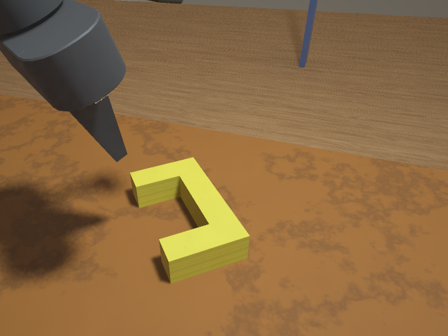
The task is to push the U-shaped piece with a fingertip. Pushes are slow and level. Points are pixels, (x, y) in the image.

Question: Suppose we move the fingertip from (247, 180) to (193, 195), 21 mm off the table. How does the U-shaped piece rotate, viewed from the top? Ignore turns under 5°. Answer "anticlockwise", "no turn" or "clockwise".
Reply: anticlockwise
